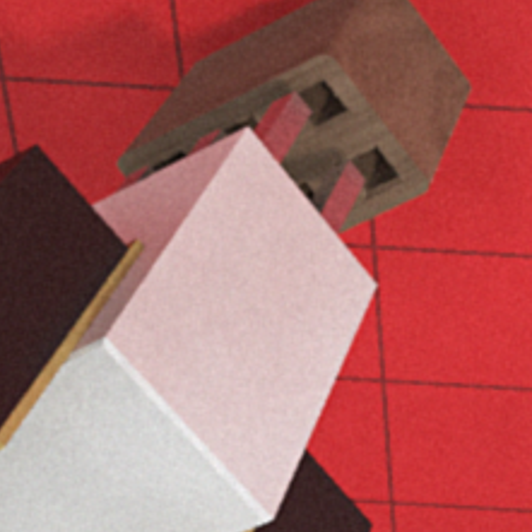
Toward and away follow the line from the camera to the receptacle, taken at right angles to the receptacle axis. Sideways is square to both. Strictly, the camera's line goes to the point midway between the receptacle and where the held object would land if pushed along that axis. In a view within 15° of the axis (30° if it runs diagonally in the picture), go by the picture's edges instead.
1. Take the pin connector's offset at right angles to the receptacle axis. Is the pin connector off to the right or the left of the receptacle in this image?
The left
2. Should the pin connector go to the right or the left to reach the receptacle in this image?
The right
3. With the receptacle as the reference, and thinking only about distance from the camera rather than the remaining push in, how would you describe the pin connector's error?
Closer to the camera than the target
